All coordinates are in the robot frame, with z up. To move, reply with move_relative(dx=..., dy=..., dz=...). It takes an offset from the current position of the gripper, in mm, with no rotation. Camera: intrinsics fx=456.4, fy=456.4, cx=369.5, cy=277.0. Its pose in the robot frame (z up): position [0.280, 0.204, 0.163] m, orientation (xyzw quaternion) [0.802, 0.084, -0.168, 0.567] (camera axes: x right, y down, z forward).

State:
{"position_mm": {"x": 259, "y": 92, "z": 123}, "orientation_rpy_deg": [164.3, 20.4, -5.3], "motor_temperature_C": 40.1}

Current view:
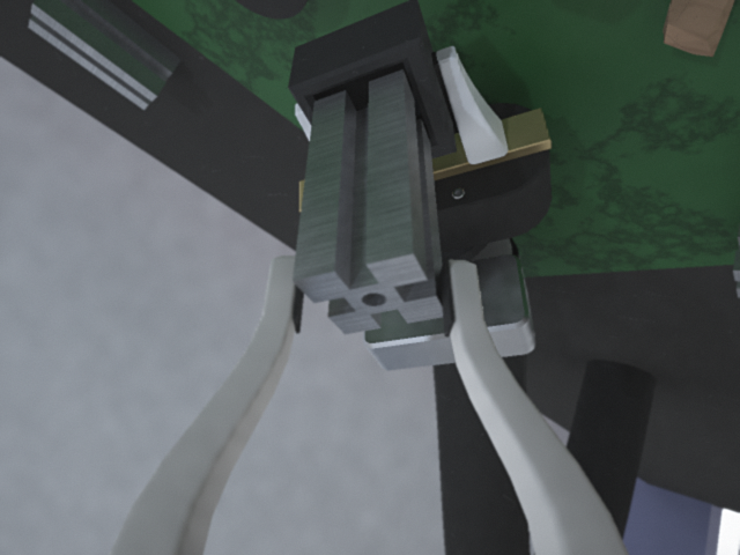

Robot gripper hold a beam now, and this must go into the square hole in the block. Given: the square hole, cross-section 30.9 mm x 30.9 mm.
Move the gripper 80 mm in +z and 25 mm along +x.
move_relative(dx=25, dy=0, dz=80)
